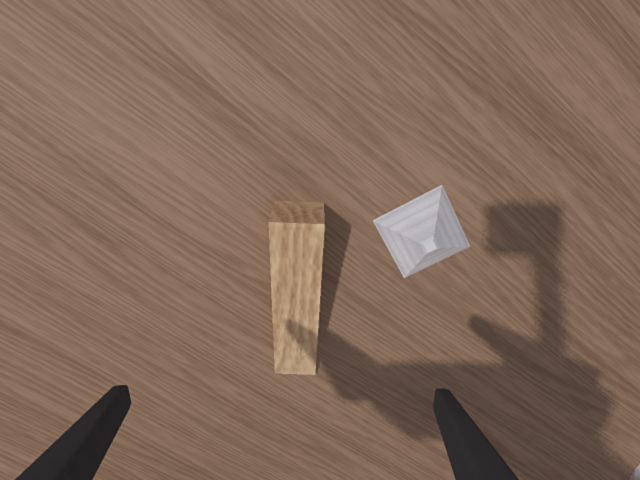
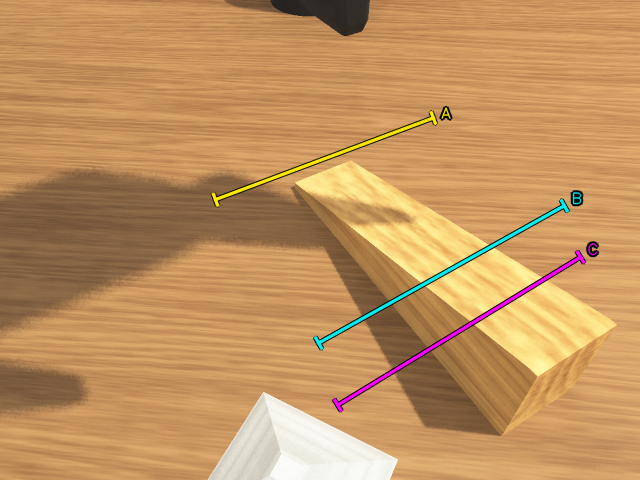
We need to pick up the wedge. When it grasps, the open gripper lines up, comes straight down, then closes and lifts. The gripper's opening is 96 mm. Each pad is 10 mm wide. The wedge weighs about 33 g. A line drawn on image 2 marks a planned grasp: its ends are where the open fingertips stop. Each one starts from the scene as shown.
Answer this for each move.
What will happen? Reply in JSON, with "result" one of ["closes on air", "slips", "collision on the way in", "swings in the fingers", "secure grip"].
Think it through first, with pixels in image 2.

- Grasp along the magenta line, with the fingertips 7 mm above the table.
Open fingertips: (337, 405) and (580, 257)
Way in: clear.
The fingers overlap it by 20 mm from their tips.
Width at the pads: 26 mm
Once gripped, the pads press on it head-on.
Weight: about 33 g
Center of mass: (446, 284), 13 mm horizontally from the middle of where it's gripped
The pads can hold that.
Answer: {"result": "secure grip"}

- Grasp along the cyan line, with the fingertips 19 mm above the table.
Open fingertips: (318, 343) and (564, 205)
Way in: clear.
The fingers overlap it by 5 mm from their tips.
Width at the pads: 26 mm
Once gripped, the pads press on it head-on.
Weight: about 33 g
Center of mass: (446, 284), 1 mm horizontally from the middle of where it's gripped
The pads can hold that.
Answer: {"result": "secure grip"}
